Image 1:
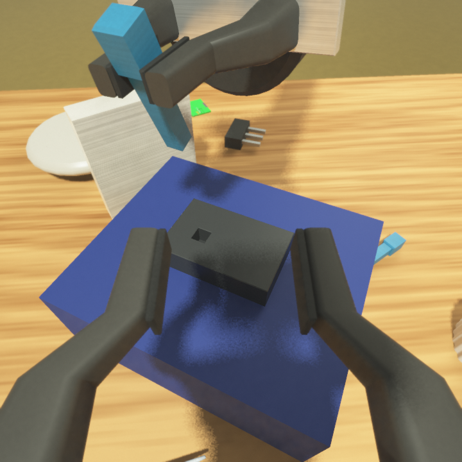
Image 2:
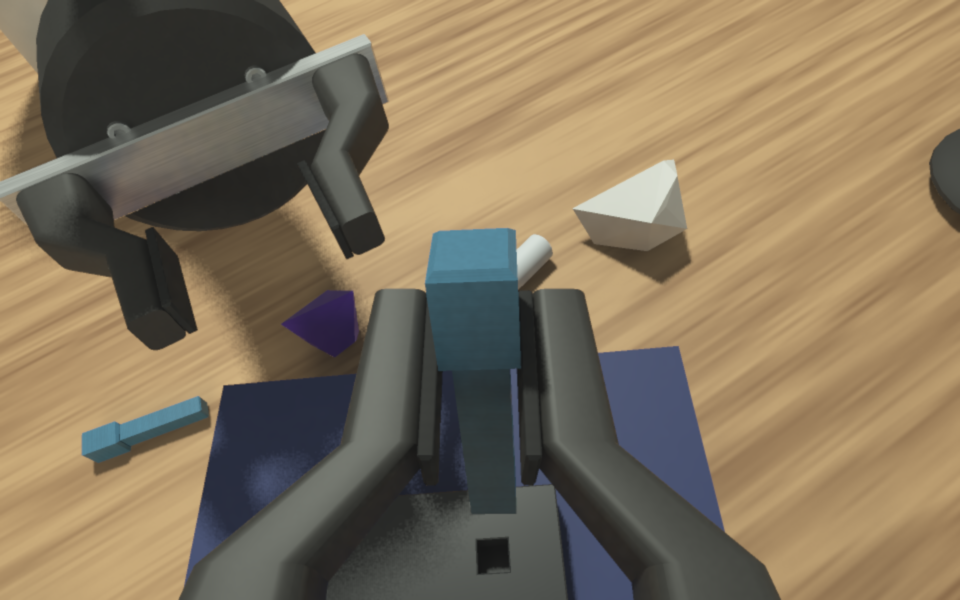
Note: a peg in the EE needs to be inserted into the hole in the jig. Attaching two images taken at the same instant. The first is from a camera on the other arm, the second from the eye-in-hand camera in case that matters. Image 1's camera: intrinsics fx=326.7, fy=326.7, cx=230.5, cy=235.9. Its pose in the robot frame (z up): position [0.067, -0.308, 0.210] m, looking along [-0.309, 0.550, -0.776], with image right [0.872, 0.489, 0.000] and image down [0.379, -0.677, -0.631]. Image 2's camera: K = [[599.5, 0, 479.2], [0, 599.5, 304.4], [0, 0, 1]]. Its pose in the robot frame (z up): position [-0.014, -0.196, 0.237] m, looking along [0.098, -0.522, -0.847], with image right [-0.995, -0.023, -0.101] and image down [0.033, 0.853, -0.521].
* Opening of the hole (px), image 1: [201, 235]
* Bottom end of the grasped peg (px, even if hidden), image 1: [179, 142]
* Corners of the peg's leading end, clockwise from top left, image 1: [176, 134], [190, 138], [182, 151], [169, 146]
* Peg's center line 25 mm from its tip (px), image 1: [155, 93]
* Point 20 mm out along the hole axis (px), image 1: [198, 208]
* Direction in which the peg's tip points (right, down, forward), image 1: [0.18, 0.38, 0.91]
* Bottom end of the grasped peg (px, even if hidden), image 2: [494, 495]
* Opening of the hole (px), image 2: [492, 555]
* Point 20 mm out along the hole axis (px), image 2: [485, 540]
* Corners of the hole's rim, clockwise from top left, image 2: [476, 540], [507, 537], [509, 571], [477, 573]
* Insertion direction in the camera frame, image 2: [0.10, 0.52, 0.85]
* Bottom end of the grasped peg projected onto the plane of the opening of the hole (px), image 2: [512, 552]
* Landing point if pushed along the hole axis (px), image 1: [192, 232]
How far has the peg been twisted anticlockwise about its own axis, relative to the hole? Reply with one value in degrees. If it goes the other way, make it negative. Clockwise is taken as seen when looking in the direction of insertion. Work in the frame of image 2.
-2
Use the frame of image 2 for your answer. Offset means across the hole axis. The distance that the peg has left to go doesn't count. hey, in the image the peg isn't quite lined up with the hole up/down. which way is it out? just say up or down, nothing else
up
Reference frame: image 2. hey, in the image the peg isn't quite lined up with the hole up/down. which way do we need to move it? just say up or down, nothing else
down
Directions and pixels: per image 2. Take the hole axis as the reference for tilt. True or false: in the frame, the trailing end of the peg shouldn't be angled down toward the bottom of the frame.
False
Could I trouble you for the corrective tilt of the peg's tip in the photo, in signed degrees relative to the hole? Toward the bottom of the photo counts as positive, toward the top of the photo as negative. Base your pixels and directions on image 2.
-19°
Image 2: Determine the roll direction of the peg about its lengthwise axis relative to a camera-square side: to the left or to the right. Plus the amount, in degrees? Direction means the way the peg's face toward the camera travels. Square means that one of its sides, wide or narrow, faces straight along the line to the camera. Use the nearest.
5° left
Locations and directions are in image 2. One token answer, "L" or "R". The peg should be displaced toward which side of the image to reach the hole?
L
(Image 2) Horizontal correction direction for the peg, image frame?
left
